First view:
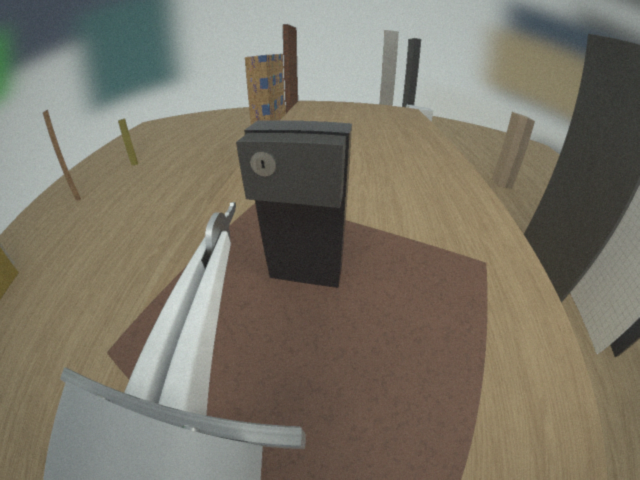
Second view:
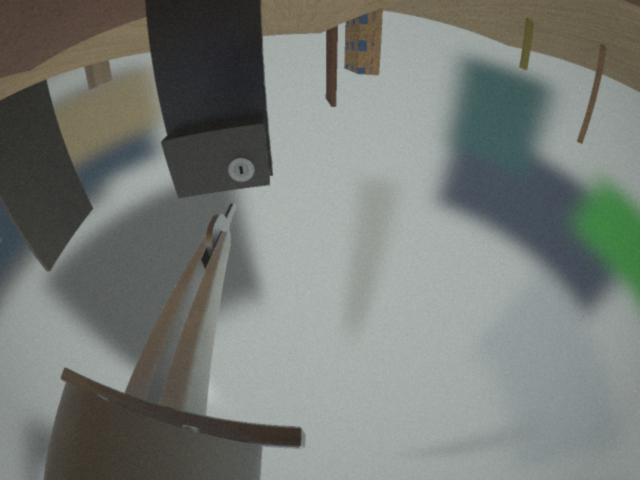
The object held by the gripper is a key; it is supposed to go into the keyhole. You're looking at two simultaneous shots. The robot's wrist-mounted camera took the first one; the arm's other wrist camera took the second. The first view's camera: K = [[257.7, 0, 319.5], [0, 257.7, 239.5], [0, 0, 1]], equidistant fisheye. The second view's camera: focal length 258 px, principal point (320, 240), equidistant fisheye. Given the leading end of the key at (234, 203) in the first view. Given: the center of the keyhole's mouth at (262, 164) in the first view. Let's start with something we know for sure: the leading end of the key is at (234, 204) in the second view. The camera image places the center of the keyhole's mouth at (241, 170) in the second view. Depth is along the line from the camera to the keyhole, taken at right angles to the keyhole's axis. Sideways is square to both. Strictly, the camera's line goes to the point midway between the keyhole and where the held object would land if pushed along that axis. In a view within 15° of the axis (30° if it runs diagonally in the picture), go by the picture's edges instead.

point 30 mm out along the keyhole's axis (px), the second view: (237, 190)
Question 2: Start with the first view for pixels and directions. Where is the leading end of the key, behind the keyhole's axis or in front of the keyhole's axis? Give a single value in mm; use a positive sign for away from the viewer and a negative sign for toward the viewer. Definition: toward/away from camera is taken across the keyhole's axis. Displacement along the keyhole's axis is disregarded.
1.3
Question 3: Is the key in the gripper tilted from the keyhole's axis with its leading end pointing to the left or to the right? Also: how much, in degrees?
8° left
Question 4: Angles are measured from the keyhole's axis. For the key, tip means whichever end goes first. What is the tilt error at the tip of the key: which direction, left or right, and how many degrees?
Left, 8°
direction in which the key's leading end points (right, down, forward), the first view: [0.00, -0.67, 0.74]
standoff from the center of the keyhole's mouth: 50.5 mm
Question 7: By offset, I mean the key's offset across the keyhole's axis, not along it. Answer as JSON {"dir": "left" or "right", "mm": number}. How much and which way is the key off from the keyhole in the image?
{"dir": "right", "mm": 1.3}
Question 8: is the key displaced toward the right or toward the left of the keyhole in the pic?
toward the right
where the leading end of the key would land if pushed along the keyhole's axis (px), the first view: (263, 166)
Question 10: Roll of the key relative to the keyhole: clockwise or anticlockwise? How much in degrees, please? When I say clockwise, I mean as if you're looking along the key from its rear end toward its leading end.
Unclear from this view: somewhere between 4° clockwise and 27° anticlockwise. I'd look again from closer, or from another side.
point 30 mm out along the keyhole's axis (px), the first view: (246, 183)
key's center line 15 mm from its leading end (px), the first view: (227, 218)
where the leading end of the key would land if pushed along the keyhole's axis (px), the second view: (240, 168)
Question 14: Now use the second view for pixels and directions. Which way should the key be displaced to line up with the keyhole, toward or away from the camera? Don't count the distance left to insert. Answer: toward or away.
away
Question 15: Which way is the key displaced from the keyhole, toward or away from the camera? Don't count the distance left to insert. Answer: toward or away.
toward
